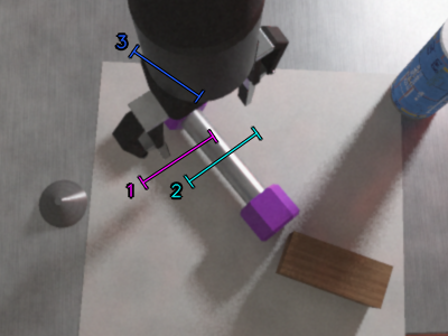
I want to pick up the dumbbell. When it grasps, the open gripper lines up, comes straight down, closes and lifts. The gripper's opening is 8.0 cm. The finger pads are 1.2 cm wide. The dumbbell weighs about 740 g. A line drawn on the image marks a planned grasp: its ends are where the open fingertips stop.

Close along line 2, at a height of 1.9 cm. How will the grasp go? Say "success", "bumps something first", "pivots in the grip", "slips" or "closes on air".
success
